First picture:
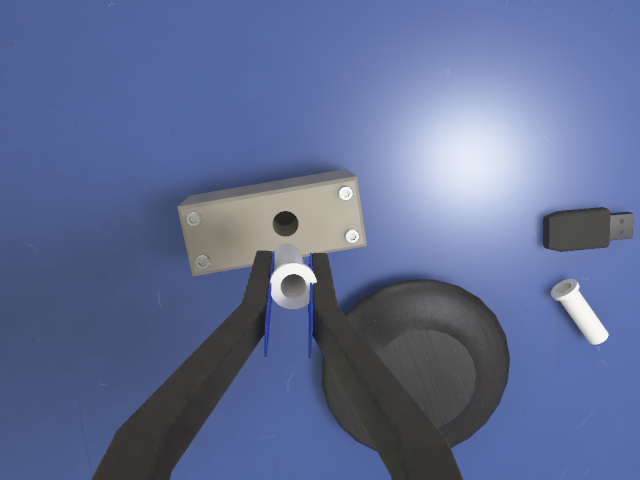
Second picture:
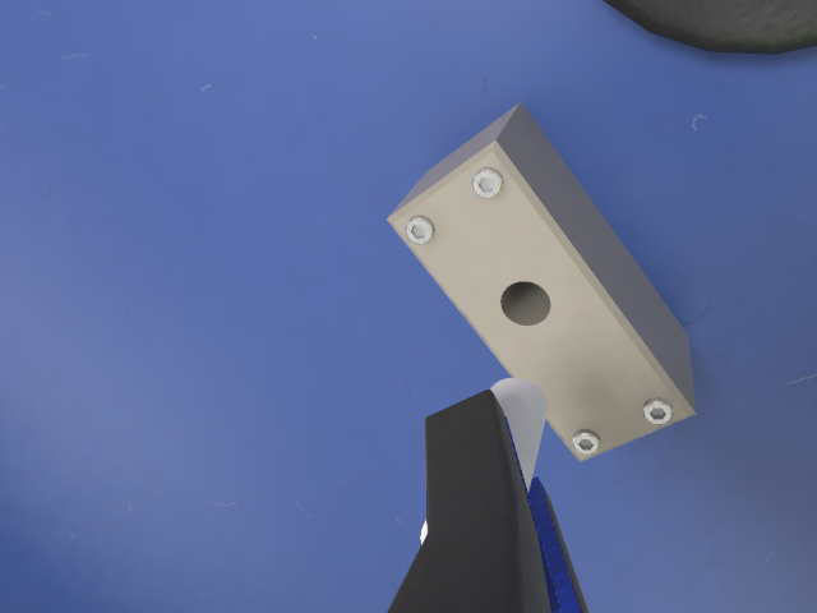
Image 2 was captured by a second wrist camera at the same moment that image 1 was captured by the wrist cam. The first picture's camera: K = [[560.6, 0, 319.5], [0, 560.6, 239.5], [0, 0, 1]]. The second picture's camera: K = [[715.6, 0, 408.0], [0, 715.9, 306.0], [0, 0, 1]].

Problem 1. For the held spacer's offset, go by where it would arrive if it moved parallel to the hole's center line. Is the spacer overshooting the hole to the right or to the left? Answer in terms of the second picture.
right
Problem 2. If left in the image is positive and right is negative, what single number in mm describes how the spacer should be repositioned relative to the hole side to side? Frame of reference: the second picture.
+3 mm
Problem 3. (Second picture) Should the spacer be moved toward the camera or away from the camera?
away from the camera
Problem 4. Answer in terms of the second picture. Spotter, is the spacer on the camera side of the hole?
Yes
